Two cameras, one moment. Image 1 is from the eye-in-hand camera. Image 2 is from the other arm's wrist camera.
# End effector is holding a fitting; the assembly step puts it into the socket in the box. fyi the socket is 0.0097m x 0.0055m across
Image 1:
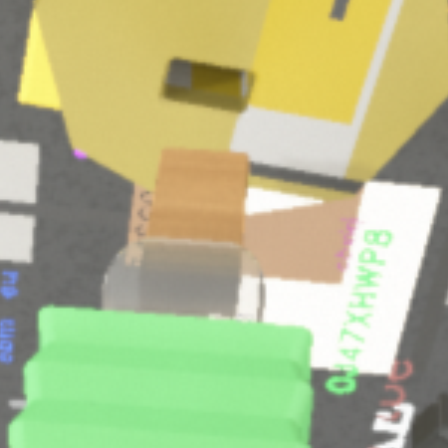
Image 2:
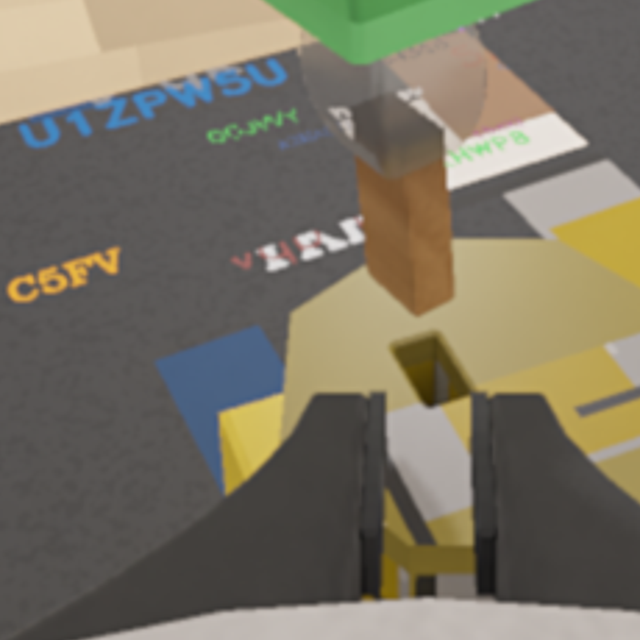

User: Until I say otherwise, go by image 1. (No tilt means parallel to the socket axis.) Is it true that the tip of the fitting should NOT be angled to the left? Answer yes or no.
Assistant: no

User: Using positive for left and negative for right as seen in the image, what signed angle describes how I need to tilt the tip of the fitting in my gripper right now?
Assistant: 5°

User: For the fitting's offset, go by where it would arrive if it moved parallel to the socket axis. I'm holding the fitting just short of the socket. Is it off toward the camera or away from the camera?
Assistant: It's off away from the camera.

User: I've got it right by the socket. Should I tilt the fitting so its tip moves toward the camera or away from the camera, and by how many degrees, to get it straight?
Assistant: Tip away from the camera, 2°

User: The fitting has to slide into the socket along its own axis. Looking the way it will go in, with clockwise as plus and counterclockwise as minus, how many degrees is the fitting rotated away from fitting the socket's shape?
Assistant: -11°

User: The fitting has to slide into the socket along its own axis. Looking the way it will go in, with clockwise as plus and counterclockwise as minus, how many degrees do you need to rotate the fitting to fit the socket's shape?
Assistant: +11°

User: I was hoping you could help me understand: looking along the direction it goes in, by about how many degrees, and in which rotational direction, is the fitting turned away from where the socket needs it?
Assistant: 11° counterclockwise
